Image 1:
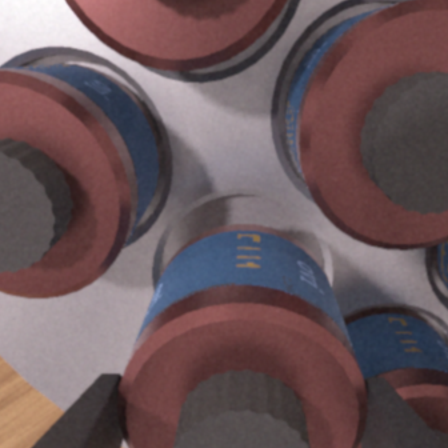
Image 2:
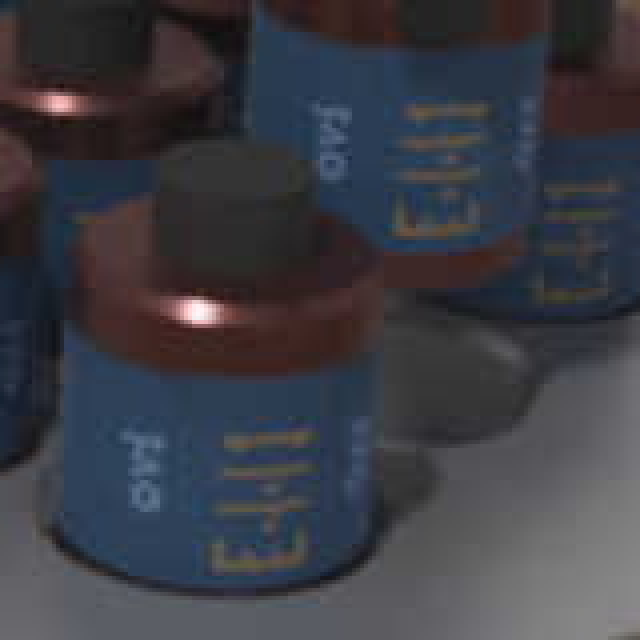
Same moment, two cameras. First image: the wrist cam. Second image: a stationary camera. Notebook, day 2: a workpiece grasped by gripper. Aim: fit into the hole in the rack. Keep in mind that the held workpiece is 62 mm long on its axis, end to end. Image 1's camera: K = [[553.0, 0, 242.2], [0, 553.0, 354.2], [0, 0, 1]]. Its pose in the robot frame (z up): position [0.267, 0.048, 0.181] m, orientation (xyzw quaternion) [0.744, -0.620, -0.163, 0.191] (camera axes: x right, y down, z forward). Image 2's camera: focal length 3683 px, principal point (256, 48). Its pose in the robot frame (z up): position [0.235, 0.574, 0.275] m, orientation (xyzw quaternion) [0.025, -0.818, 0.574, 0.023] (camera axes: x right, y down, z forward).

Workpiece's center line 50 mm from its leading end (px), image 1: (242, 422)
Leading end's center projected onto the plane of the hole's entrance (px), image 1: (244, 276)
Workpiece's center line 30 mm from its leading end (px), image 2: (396, 61)
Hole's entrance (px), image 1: (242, 280)
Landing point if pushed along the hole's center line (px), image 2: (370, 373)
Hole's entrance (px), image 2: (378, 374)
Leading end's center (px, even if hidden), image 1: (243, 308)
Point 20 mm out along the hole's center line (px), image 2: (388, 259)

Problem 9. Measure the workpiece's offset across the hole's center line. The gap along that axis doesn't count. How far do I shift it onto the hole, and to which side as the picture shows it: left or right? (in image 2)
1 mm to the right

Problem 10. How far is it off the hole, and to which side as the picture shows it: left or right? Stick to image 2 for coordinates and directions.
1 mm to the left
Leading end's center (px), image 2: (381, 240)
